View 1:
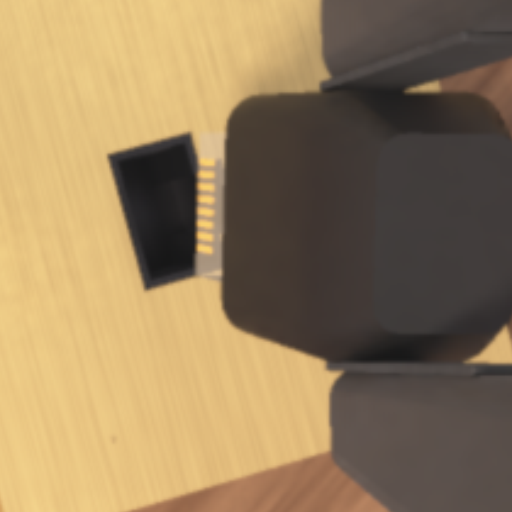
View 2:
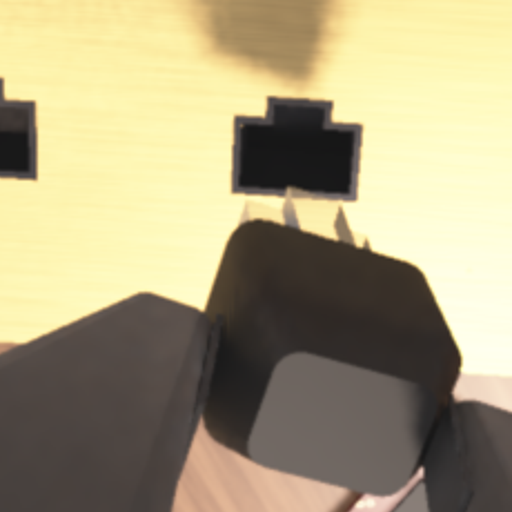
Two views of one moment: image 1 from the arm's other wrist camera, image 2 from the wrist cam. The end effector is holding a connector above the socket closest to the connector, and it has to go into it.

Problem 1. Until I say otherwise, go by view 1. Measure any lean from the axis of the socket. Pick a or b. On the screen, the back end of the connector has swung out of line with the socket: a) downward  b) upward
a
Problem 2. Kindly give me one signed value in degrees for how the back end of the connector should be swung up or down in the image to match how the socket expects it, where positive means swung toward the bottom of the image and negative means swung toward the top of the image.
-6.8°
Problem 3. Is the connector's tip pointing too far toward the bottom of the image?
No
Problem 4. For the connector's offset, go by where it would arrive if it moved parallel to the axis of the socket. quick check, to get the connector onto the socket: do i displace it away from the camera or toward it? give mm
away from the camera, 1 mm
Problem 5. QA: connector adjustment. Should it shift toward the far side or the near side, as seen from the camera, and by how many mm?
Far side, 1 mm
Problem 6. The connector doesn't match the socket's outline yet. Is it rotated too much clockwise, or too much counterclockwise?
It's rotated too much clockwise.
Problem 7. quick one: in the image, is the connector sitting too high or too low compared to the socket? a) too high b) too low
b
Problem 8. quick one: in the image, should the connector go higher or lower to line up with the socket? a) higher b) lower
a
